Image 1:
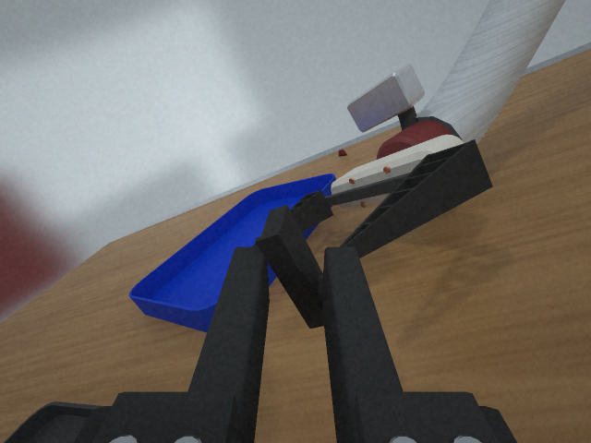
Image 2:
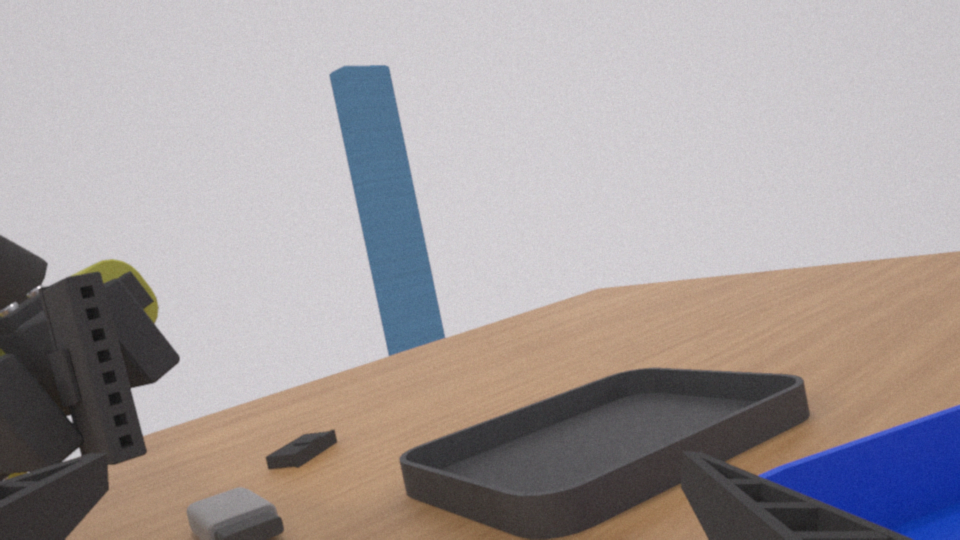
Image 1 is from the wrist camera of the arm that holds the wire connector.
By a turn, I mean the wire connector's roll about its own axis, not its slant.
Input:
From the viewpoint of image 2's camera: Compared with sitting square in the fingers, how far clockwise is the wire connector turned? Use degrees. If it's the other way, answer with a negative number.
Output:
24.5
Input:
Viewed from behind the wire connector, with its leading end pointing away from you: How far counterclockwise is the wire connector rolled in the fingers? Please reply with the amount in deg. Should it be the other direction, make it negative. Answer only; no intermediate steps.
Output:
24.5
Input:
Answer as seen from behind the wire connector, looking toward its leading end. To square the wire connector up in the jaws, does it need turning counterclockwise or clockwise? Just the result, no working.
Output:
Clockwise
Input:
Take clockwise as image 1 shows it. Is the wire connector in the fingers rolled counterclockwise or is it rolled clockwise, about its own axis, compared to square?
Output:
Counterclockwise
